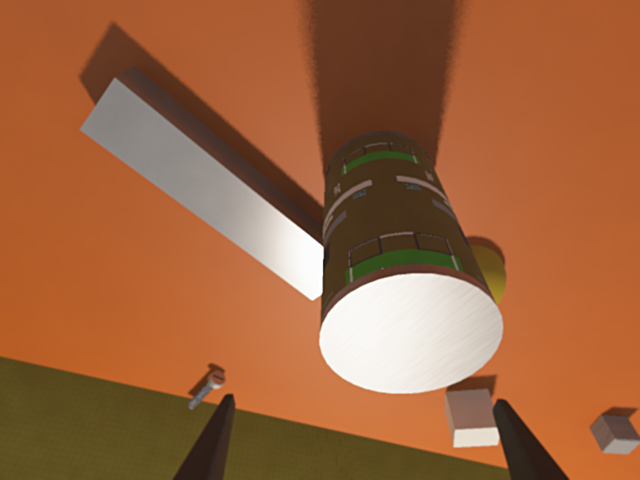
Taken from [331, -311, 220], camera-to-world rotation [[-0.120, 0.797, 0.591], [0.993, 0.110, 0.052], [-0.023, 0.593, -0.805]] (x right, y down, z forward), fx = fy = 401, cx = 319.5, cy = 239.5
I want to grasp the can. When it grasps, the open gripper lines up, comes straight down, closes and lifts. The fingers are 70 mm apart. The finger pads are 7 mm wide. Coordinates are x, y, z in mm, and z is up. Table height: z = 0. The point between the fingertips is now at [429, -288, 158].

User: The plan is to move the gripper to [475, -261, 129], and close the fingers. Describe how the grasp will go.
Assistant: The fingers miss it, and close on air.
